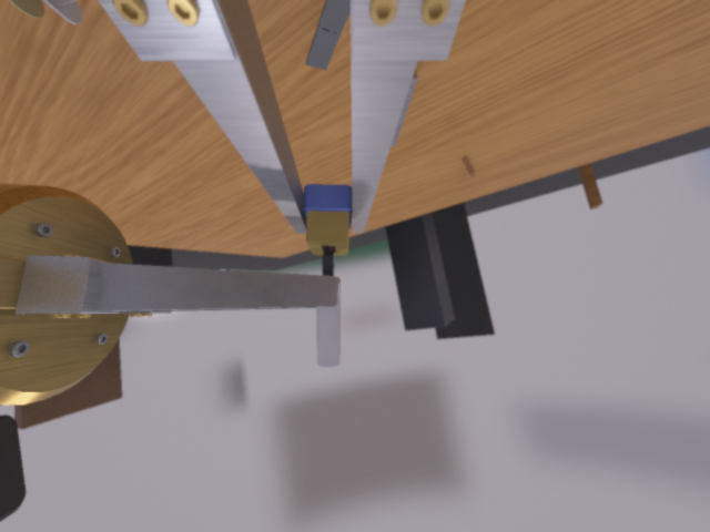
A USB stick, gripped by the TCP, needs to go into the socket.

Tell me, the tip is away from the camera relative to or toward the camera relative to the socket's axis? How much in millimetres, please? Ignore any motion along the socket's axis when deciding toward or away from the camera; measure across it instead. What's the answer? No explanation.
2.6 mm toward

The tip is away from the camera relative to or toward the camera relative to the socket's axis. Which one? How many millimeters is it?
2.6 mm toward

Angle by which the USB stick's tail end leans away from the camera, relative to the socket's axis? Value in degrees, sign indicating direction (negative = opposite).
+20

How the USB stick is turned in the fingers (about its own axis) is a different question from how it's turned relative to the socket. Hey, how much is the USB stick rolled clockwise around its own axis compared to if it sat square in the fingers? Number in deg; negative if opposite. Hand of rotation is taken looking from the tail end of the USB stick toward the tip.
-7

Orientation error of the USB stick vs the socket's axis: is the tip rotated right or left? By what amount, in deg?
1° left
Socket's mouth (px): [328, 249]
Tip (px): [328, 252]
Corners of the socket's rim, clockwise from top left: [322, 246], [333, 246], [334, 252], [324, 252]
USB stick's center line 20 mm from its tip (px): [328, 298]
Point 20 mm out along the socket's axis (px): [328, 295]
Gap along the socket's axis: 2.1 mm
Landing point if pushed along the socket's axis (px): [328, 248]
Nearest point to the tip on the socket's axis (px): [328, 254]
